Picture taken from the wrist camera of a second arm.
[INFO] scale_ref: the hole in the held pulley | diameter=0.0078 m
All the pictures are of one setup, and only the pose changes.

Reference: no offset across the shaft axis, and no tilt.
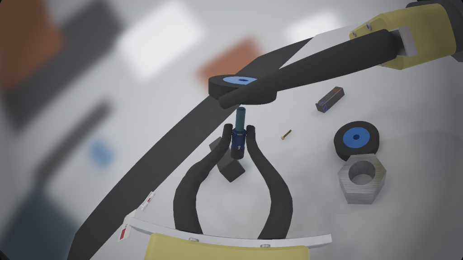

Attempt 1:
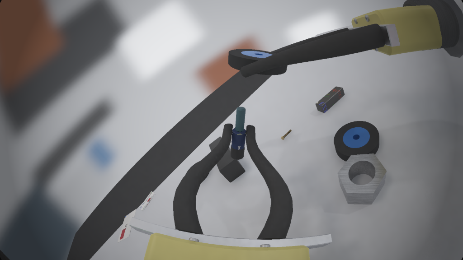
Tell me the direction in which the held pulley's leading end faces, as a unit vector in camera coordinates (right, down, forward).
[-0.06, 0.79, 0.61]
